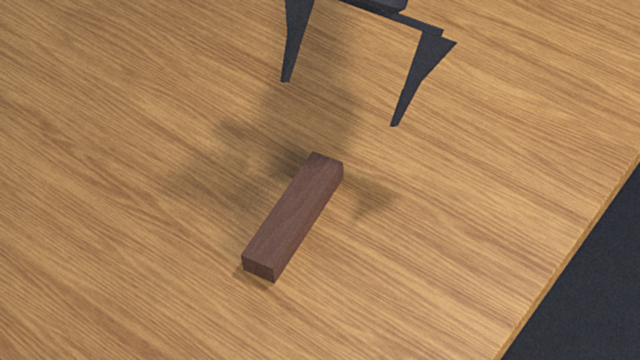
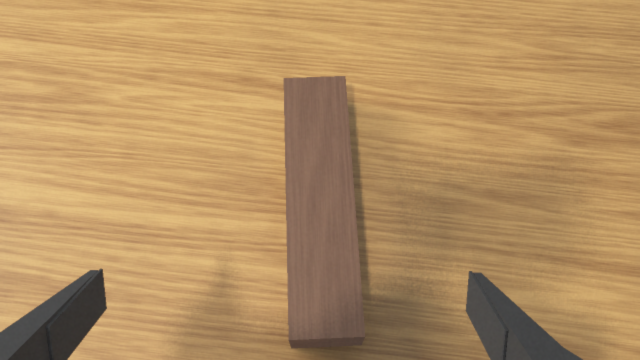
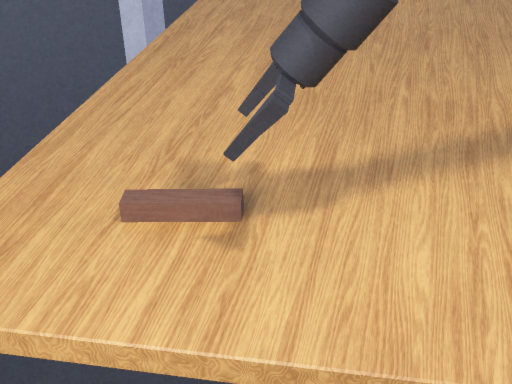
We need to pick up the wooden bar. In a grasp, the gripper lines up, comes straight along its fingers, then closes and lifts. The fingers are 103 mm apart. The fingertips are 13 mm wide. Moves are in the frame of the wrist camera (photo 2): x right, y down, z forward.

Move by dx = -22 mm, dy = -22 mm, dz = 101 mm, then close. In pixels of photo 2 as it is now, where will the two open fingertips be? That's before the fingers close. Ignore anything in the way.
(140, 200) and (362, 201)

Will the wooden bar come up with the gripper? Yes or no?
Yes
